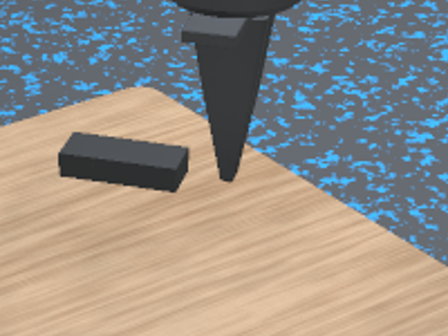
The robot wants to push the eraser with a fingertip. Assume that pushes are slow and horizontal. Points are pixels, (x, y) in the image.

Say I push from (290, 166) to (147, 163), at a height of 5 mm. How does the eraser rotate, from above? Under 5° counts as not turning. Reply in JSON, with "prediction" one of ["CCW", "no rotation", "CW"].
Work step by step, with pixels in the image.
In the image, it goes mostly left.
The center of mass is at (123, 161).
The push's line passes through the center of mass.
Pushing left, through the center of mass, slides it with almost no turn.
Answer: {"prediction": "no rotation"}
